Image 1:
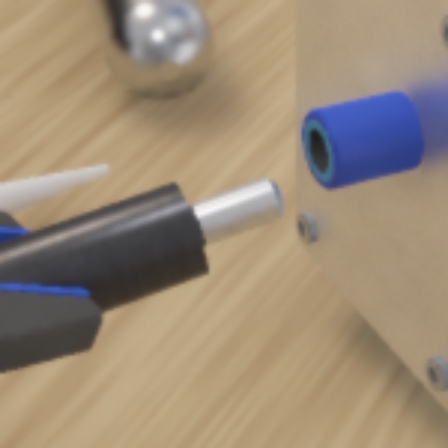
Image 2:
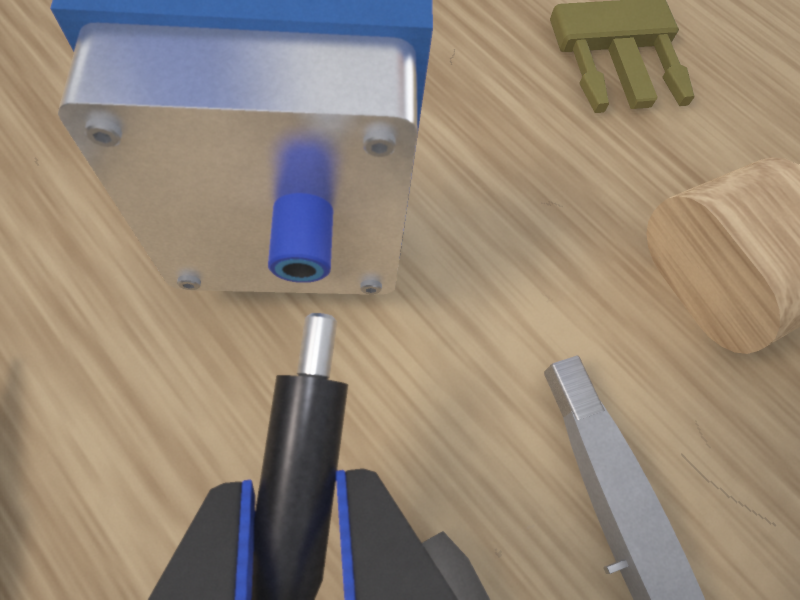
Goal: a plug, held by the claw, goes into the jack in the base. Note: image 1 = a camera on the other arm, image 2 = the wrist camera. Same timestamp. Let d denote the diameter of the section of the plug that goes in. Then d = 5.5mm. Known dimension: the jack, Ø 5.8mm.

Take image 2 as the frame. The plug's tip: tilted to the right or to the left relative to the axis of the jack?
Right
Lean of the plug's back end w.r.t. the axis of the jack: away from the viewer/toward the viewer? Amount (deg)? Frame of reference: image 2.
12 degrees away
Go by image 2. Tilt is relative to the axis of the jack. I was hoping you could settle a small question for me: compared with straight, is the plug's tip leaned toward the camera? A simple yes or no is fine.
Yes
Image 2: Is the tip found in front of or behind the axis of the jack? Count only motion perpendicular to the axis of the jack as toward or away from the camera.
Behind
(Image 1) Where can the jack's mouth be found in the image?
(318, 150)
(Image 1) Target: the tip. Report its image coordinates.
(279, 195)
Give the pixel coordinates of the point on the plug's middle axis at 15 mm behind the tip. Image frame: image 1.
(158, 239)
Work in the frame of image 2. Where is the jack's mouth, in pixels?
(299, 270)
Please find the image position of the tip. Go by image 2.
(321, 315)
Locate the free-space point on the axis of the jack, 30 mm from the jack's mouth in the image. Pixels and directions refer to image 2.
(287, 449)
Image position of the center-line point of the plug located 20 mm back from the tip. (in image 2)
(304, 435)
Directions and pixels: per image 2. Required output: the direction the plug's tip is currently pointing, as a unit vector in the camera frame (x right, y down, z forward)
[0.11, -0.97, 0.22]
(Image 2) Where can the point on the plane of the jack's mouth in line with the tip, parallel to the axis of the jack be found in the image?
(323, 277)
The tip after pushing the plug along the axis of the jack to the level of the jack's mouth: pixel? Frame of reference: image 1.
(332, 182)
